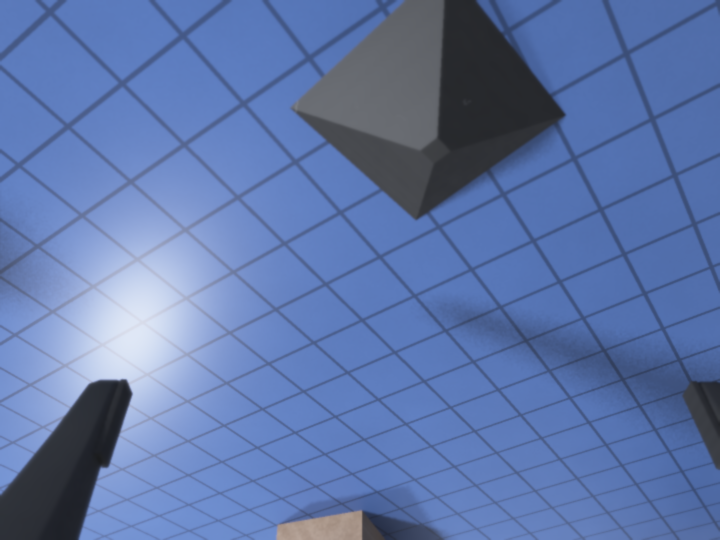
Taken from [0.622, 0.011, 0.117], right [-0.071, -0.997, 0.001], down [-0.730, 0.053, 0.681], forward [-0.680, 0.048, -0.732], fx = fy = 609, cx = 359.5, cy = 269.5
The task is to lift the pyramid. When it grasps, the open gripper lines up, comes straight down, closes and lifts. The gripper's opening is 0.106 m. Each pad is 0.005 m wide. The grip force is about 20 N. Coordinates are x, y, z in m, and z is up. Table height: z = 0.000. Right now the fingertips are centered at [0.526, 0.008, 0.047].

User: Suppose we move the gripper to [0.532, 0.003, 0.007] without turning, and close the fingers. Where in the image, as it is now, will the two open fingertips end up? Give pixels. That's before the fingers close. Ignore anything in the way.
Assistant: [190, 225] and [647, 227]

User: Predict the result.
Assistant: The fingers miss it, and close on air.

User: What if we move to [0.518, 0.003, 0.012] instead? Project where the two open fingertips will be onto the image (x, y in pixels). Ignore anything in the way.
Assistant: [201, 282] and [641, 284]

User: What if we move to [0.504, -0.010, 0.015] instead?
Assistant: [266, 328] and [686, 330]

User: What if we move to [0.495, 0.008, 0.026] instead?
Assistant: [193, 390] and [616, 391]

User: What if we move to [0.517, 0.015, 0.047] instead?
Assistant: [112, 414] and [638, 416]

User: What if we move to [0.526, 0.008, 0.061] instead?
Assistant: [108, 451] and [717, 453]
